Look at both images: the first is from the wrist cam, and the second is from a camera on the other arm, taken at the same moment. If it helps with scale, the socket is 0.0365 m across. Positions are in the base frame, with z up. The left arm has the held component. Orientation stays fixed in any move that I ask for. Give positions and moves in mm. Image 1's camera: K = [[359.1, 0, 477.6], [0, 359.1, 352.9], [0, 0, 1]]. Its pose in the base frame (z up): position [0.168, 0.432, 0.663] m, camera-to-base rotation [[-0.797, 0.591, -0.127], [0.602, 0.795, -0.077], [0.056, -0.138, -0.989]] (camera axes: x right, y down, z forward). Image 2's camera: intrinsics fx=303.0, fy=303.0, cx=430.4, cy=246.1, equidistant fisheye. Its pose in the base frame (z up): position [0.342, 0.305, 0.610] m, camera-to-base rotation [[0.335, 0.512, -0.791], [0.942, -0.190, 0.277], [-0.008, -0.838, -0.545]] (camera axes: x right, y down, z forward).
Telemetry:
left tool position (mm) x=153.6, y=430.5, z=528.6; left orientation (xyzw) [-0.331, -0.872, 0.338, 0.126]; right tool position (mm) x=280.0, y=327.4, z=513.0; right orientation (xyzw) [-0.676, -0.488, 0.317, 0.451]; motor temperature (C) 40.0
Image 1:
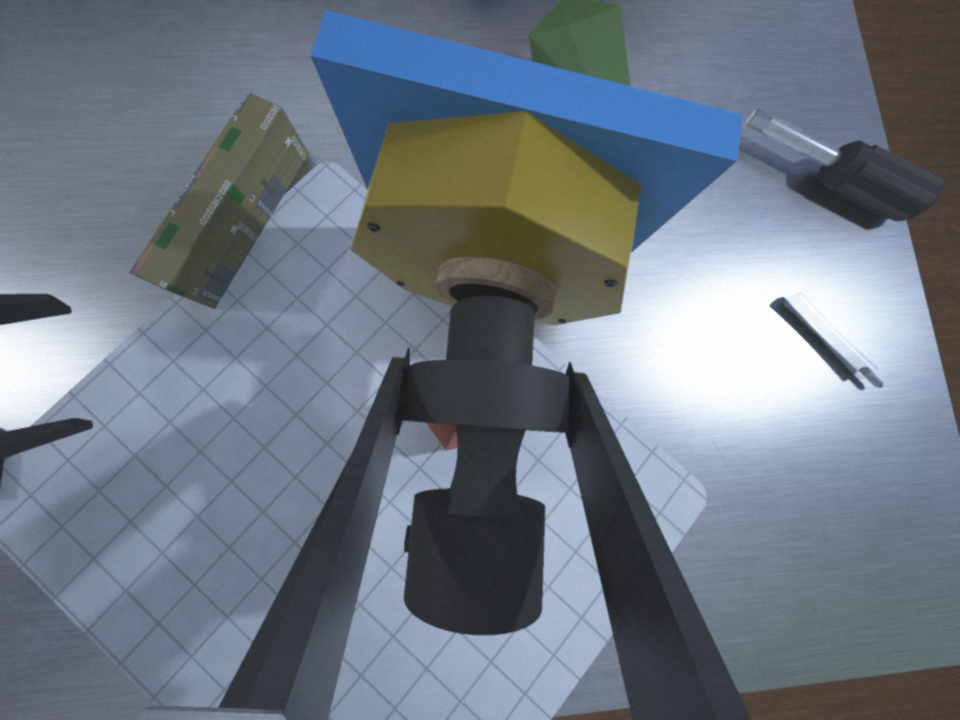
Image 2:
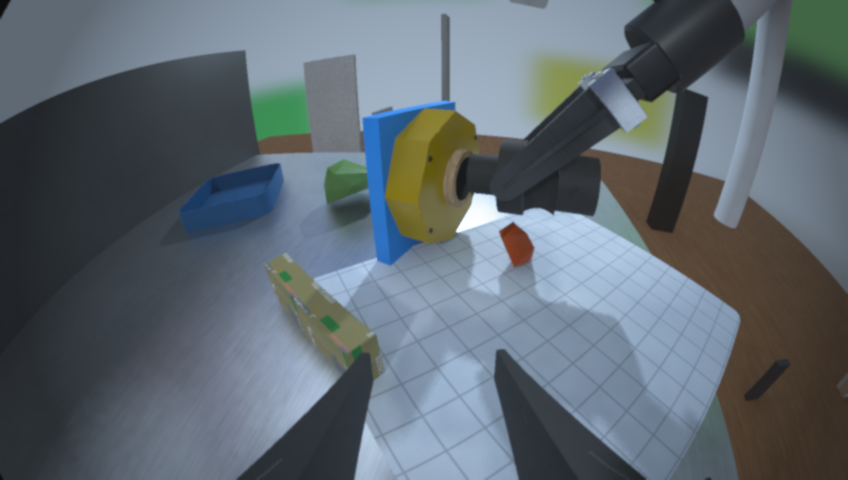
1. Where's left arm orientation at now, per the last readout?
[-0.331, -0.872, 0.338, 0.126]
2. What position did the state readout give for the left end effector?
x=153.6, y=430.5, z=528.6
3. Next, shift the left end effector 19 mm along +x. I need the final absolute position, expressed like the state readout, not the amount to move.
x=172.6, y=430.5, z=528.6
